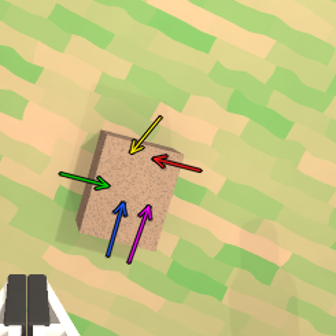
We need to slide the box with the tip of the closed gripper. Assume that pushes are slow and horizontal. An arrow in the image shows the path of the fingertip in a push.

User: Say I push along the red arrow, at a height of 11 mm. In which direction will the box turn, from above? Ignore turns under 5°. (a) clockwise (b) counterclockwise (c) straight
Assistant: b

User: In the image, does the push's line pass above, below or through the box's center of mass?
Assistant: Above it

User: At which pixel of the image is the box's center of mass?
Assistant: [127, 189]

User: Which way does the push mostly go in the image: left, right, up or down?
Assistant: left
